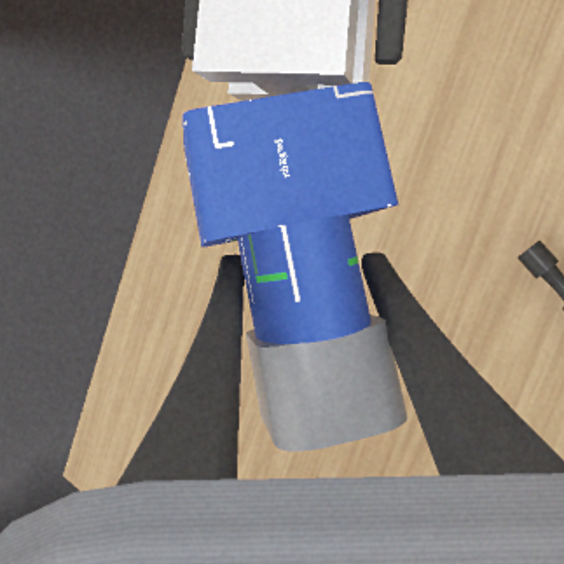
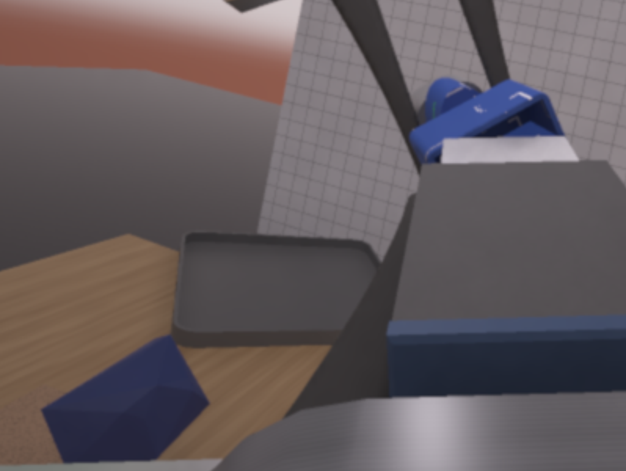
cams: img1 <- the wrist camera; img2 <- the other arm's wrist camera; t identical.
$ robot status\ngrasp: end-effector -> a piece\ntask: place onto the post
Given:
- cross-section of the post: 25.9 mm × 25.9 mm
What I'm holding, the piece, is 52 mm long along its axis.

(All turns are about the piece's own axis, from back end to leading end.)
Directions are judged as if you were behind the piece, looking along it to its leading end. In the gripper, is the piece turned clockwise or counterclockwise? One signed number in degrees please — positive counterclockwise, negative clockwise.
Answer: -6
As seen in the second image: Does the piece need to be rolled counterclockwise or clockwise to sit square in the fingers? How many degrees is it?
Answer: 6° clockwise
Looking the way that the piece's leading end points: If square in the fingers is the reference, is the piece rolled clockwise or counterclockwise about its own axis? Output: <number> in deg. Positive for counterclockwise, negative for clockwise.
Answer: -6
